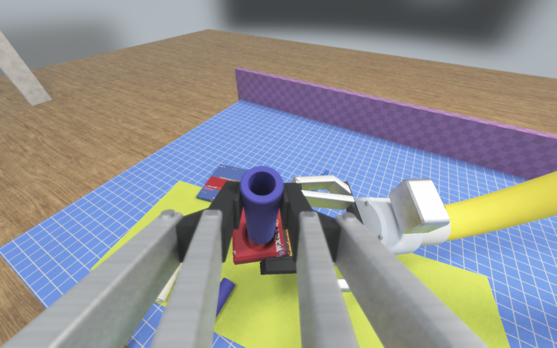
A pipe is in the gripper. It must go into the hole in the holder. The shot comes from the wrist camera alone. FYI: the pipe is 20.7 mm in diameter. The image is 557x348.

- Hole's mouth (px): (260, 232)
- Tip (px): (261, 230)
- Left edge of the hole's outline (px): (244, 232)
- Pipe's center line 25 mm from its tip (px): (261, 219)
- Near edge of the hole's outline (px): (259, 248)
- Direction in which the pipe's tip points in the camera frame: [-0.08, 0.53, 0.85]
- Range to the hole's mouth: 17.1 cm
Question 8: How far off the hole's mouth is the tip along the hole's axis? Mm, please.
Hard to tell from this far: roughly 0 to 6 mm. A closer look would help.
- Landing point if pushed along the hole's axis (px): (261, 231)
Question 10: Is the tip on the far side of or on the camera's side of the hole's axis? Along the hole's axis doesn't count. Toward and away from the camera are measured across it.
Far side
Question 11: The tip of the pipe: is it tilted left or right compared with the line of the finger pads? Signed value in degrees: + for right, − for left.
0
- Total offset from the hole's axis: 1.3 mm
